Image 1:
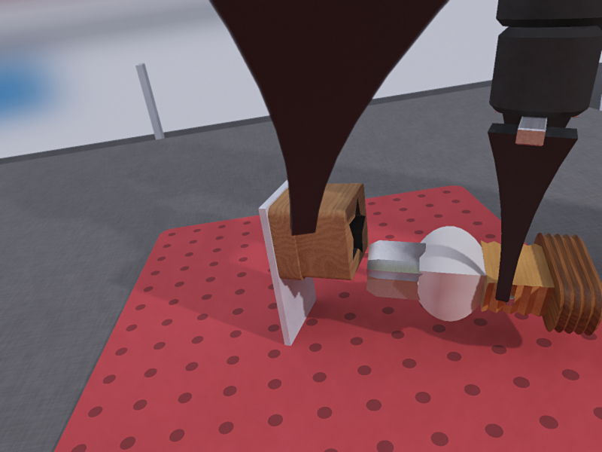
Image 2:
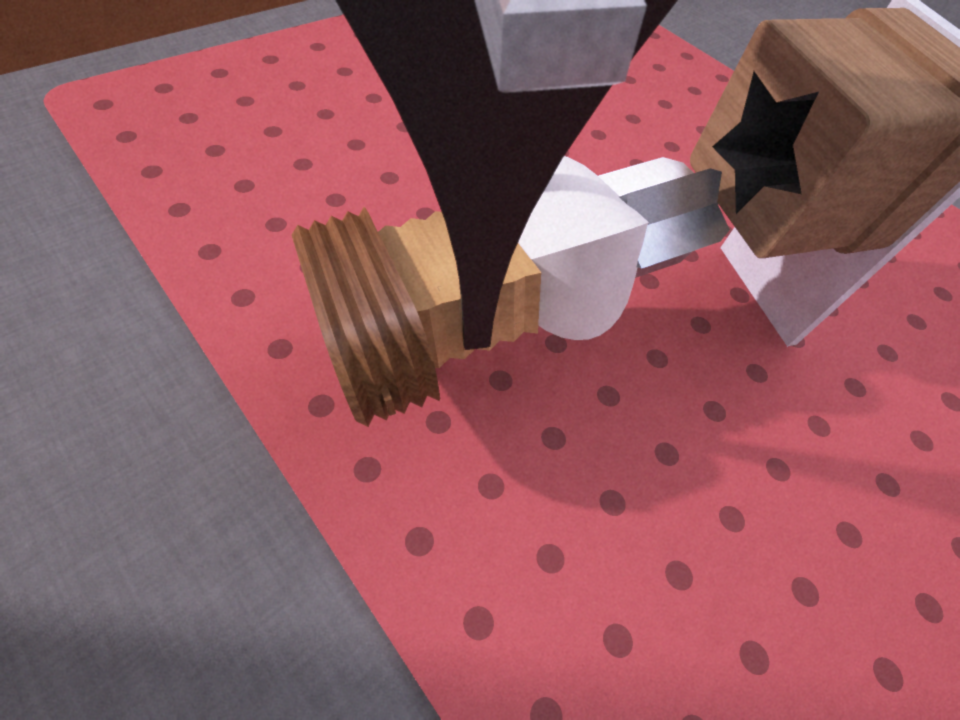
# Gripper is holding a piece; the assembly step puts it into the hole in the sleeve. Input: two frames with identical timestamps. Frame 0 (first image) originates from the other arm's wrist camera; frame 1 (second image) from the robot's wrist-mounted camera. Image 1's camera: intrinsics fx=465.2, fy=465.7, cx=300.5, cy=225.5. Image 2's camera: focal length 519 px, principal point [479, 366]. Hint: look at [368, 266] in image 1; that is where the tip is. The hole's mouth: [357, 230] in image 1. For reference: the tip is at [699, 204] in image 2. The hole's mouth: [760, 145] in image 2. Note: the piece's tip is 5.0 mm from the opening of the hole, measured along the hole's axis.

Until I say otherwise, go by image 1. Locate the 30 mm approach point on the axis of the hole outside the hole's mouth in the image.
[412, 232]
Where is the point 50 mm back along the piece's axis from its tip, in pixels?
[461, 273]
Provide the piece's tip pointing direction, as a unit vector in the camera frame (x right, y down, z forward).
[-0.98, -0.05, 0.21]
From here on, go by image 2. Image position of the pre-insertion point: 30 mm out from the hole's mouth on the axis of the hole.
[657, 154]
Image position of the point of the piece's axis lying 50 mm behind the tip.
[545, 253]
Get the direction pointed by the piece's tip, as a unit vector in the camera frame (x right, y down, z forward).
[0.92, -0.33, 0.21]
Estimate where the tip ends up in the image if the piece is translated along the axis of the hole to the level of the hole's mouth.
[713, 203]
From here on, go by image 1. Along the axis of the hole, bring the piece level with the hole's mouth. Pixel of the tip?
[359, 266]
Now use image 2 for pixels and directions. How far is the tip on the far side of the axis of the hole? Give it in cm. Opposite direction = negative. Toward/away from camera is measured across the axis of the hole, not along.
+1.7
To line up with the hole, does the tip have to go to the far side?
No
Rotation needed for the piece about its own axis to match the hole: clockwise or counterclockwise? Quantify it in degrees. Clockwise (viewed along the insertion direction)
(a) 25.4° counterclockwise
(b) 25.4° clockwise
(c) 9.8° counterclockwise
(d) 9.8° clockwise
d
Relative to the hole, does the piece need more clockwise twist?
Yes.
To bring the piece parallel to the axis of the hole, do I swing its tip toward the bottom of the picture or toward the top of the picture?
Down
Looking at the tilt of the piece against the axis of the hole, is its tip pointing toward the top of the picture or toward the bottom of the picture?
Up
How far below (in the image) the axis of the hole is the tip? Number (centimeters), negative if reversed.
+1.4
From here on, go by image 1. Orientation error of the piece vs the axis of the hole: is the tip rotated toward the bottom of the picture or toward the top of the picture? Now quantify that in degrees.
Up, 0.9°
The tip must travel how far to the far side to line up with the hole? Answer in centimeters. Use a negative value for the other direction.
-0.8
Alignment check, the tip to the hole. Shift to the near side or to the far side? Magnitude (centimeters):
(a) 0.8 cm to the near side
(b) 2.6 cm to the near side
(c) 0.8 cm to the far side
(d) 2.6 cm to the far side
a
